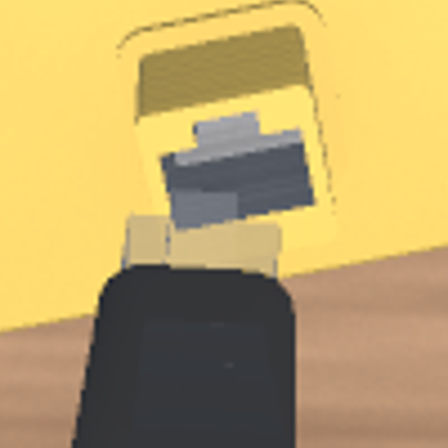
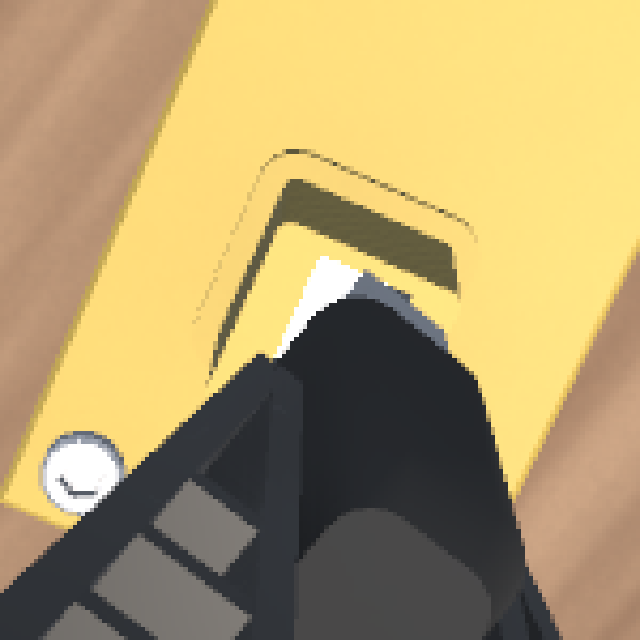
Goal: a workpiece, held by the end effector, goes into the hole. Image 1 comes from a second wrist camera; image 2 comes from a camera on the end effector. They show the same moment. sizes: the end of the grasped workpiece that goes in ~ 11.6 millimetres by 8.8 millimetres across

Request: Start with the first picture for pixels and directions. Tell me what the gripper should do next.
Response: Swing the workpiece's back end 2° right, pivoting on its leading end. Twist it 15° counterclockwise, as seen from its back end. Move the workpiece 3.1 mm right. Then slide it straight in.
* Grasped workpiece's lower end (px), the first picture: (202,255)
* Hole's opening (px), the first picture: (237,180)
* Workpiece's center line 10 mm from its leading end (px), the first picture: (197,311)
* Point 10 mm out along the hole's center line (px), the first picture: (240,227)
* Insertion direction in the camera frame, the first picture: [0.00, -0.49, 0.87]
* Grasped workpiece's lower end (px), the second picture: (349,365)
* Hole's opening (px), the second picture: (332,350)
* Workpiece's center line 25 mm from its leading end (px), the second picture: (356,467)
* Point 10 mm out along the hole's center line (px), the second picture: (330,388)
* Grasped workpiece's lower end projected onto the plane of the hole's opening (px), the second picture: (350,312)
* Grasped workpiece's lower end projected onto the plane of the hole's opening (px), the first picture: (201,186)
